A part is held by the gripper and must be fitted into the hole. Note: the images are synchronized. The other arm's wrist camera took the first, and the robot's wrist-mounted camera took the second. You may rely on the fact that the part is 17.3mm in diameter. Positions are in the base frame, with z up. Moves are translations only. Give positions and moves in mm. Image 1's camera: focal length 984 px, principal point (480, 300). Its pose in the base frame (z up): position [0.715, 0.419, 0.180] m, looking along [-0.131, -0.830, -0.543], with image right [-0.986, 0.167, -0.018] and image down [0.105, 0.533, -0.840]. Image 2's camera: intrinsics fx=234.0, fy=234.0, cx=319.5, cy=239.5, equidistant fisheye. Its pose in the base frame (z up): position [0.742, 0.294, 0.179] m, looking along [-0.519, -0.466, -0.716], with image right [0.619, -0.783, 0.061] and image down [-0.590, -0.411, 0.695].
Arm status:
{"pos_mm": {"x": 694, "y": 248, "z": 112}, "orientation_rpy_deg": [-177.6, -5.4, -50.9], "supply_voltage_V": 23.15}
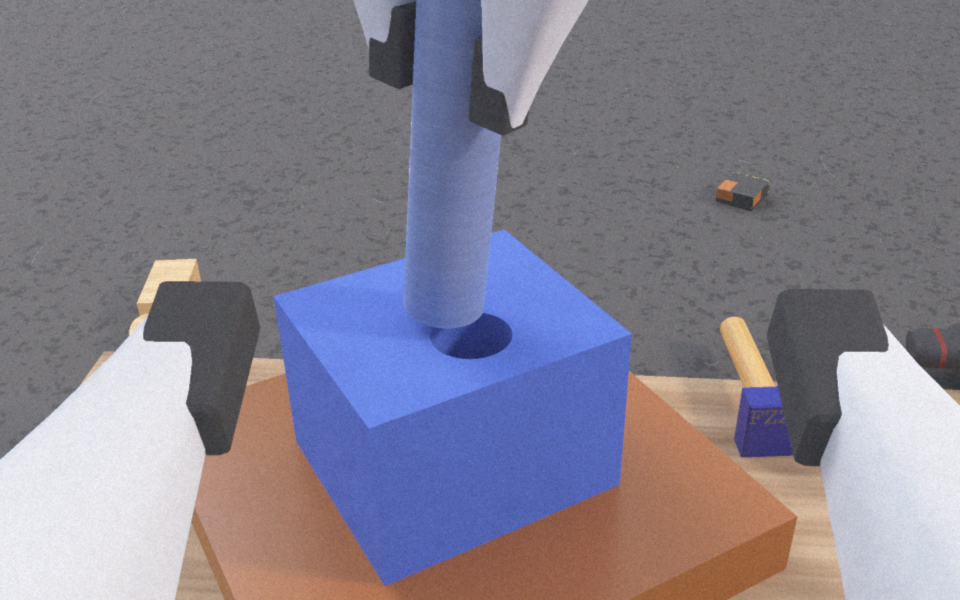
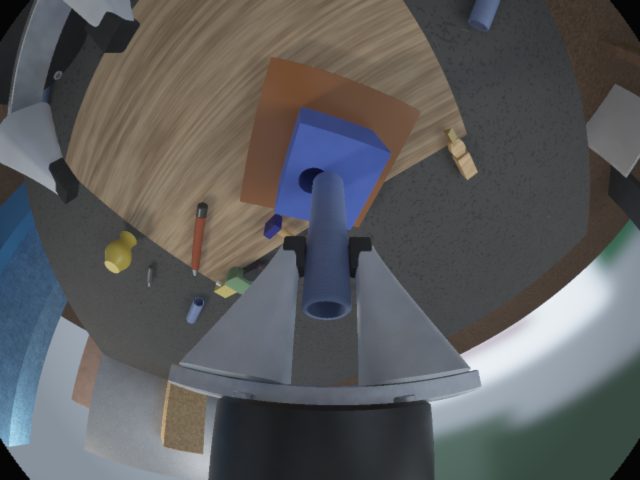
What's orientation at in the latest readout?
[-177.6, -5.4, -50.9]
